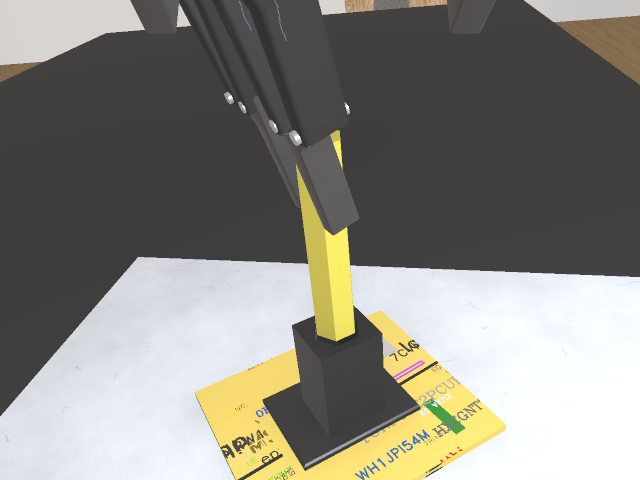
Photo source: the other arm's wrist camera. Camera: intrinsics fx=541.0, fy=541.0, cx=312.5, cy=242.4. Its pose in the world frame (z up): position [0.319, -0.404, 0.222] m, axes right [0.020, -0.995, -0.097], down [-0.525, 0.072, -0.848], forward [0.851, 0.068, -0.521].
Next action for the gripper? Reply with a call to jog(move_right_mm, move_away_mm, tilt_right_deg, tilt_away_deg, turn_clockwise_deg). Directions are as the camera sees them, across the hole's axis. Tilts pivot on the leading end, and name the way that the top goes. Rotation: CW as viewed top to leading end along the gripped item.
jog(-0.1, 0.3, 0, 0, 0)
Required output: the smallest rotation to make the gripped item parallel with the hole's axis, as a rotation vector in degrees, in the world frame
[0, 0, 0]
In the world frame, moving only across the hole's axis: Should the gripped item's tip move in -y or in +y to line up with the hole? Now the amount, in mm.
+y, 0.1 mm
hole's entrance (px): (336, 329)
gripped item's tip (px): (335, 326)
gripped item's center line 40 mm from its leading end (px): (328, 253)
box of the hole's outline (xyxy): [314, 314, 357, 344]
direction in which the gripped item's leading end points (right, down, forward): [0.10, 0.85, 0.52]
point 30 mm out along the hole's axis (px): (330, 275)
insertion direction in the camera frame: [0.10, 0.85, 0.52]
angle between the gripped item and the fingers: 16 degrees
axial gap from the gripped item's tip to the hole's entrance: 1.6 mm
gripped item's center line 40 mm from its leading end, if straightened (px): (328, 253)
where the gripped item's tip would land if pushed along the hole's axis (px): (336, 329)
